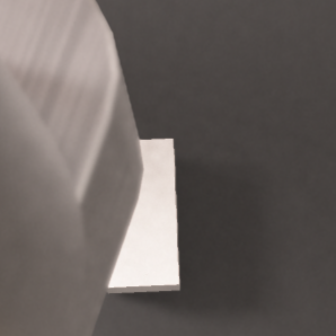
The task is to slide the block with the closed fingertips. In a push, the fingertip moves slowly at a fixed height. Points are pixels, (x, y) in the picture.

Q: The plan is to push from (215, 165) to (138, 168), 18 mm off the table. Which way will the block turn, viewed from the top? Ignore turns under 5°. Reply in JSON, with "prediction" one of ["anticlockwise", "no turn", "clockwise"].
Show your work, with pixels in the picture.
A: In the picture, it goes mostly left.
The center of mass is at (140, 218).
The push's line passes above the center of mass.
Pushing left, above the center of mass, turns it counterclockwise.
Answer: {"prediction": "anticlockwise"}
